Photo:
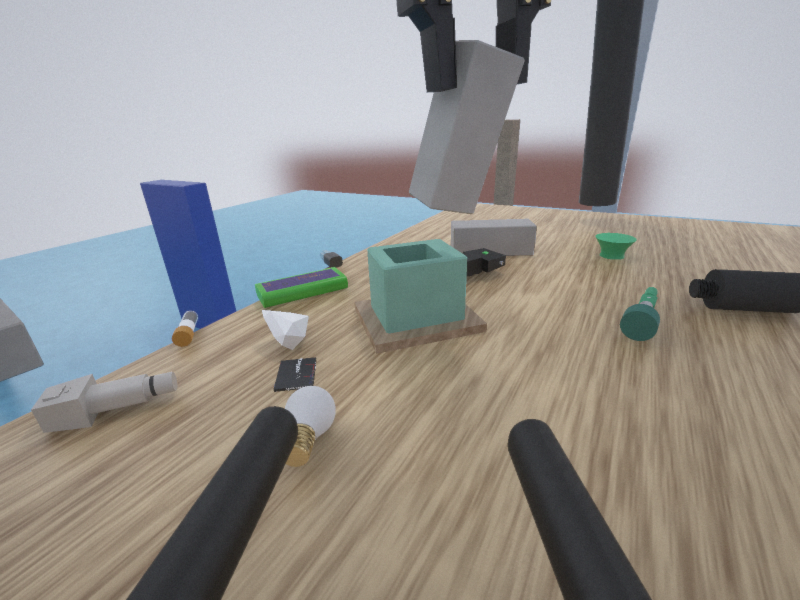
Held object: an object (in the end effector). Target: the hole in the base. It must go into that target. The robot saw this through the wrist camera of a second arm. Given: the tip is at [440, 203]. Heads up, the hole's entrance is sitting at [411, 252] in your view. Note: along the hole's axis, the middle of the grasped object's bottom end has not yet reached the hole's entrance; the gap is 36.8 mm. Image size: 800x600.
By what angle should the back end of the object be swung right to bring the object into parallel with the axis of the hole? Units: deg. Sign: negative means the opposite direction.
-16
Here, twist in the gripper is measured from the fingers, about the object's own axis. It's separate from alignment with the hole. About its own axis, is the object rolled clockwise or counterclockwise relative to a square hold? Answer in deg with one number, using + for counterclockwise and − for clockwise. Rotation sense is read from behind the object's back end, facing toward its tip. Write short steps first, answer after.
Across its tip, its midline runs from [419, 200] to [459, 206]
Square in the fingers, that would run from [419, 201] to [459, 206]
So it's rolled about 2° clockwise
So: -2
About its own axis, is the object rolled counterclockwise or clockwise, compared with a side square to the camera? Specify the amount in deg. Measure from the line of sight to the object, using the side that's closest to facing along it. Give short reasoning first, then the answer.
Across its tip, its midline runs from [419, 200] to [459, 206]
Square to the camera, that would run from [417, 197] to [463, 210]
So it's rolled about 33° counterclockwise
So: counterclockwise, 33°
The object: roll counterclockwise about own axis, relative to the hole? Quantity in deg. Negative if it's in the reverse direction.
7
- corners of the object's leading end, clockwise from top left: [409, 193], [448, 199], [471, 214], [430, 208]
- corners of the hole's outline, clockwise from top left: [381, 249], [425, 243], [443, 256], [395, 263]
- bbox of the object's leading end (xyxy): [409, 193, 471, 214]
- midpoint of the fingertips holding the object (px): [477, 87]
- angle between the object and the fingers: 20°
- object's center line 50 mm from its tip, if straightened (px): [440, 125]
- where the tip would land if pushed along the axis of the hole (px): [439, 254]
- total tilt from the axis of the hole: 16°
